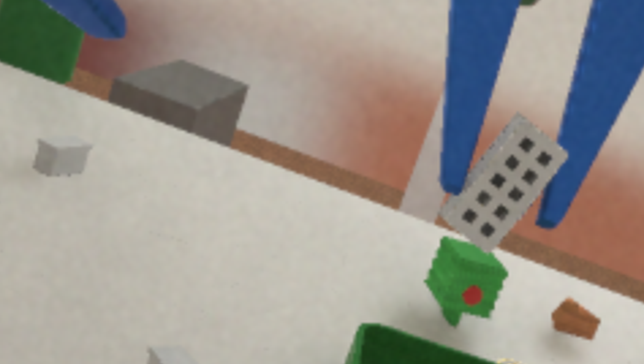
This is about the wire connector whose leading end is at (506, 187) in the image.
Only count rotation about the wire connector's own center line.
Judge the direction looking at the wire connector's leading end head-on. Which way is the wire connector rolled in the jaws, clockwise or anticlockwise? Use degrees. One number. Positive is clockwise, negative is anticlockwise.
18
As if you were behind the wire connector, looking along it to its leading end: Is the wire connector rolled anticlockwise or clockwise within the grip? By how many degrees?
18° anticlockwise
